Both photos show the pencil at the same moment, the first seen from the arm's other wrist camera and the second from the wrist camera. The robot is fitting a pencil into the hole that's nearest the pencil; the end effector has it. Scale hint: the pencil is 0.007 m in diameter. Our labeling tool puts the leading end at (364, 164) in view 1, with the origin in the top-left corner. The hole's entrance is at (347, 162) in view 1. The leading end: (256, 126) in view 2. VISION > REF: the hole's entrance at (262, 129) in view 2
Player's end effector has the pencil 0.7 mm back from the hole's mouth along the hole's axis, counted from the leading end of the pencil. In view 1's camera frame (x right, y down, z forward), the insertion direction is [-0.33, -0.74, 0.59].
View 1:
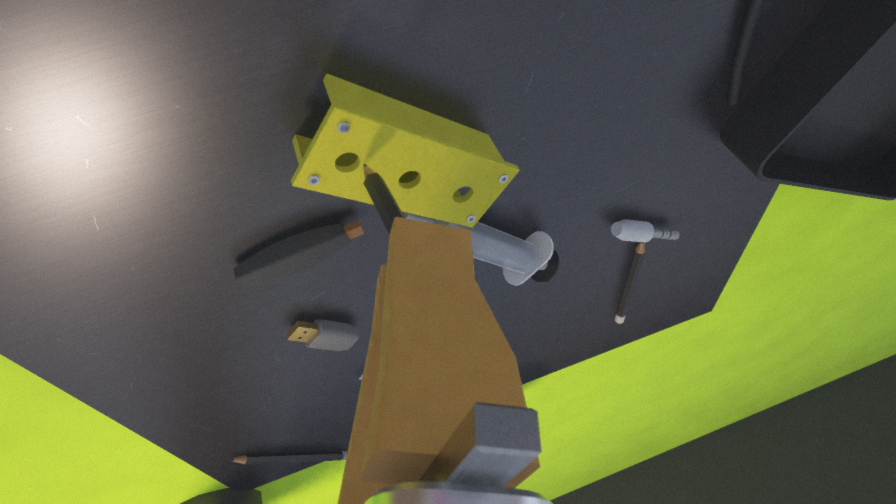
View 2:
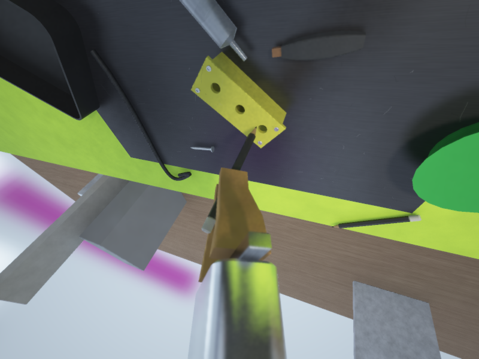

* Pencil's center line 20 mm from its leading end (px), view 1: (380, 194)
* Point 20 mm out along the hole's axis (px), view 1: (361, 201)
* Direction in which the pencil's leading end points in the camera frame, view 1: [-0.37, -0.60, 0.71]
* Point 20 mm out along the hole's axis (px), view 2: (256, 142)
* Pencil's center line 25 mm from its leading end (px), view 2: (246, 147)
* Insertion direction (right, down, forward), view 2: [0.34, -0.73, 0.59]
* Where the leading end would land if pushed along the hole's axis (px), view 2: (256, 126)
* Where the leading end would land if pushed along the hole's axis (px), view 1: (363, 163)
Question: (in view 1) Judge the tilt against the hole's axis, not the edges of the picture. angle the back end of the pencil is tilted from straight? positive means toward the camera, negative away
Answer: +10°
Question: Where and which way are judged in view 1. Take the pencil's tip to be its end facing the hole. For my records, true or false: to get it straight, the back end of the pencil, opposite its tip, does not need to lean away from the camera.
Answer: False
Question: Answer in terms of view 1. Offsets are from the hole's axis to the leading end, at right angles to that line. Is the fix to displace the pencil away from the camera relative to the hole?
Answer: No
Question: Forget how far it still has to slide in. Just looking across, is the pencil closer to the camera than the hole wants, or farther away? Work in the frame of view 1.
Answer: farther away
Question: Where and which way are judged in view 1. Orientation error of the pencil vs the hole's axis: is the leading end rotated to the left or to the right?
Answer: Left
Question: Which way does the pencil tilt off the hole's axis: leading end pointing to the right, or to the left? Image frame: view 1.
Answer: Left
